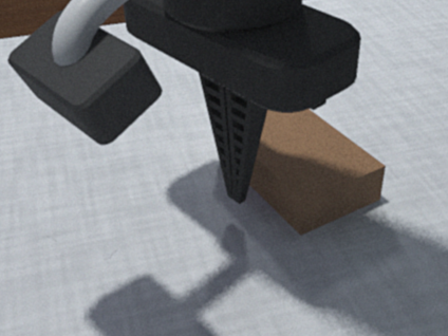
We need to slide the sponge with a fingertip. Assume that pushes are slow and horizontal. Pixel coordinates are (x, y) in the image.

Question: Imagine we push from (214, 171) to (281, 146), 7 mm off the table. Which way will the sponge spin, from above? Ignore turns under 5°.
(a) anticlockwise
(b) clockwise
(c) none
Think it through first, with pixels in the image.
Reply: In the image, it goes mostly right.
The center of mass is at (297, 160). Projected to the push's height, it's at (296, 168).
The push's line passes above the center of mass.
Pushing right, above the center of mass, turns it clockwise.
Answer: b
